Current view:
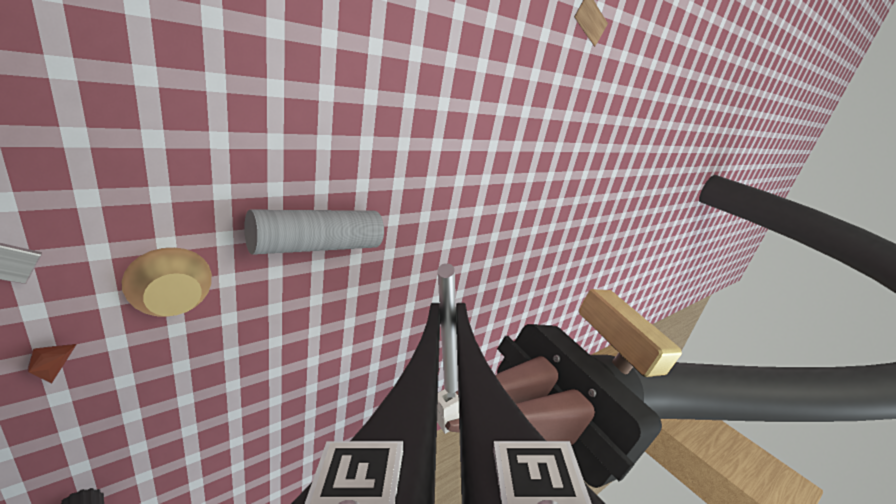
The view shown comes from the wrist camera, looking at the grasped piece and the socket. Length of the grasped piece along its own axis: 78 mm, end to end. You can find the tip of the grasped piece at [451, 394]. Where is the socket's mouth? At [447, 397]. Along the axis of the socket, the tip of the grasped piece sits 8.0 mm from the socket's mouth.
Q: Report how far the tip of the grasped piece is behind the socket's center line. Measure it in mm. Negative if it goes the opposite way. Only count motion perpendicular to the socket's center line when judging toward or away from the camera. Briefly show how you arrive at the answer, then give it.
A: Leading end at [451, 394], socket at [447, 397]
Gap along the axis ≈ 8.0 mm
Pushed straight in, it lands at [451, 403]
Its miss has a component of 6.6 px toward the viewer
Scale that way ≈ 1.72 px/mm
Offset = 6.6 / 1.72 = 3.8 mm
=> -3.8

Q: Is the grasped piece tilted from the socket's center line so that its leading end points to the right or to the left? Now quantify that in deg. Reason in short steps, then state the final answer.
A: Leading end at [451, 394]
50 mm back along its center line: [448, 321]
If it were straight, that would be at [450, 324]
The difference has a component of 1.9 px to the left
At about 2.33 px/mm, that's 1.9 / 2.33 = 0.8 mm
Its back end leans asin(0.8 / 50) = 1° that way, so its leading end points to the right
=> right, 1°

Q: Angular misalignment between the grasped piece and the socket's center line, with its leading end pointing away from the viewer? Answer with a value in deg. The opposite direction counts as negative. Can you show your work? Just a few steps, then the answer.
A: Leading end at [451, 394]
50 mm back along its center line: [448, 321]
If it were straight, that would be at [450, 324]
The difference has a component of 3.0 px away from the viewer
At about 1.72 px/mm, that's 3.0 / 1.72 = 1.7 mm
Its back end leans asin(1.7 / 50) = 2° that way, so its leading end points toward the viewer
=> -2
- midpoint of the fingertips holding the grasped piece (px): [448, 311]
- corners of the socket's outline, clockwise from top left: [441, 396], [448, 392], [453, 398], [445, 402]
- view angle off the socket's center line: 34°
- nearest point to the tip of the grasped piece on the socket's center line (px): [447, 387]
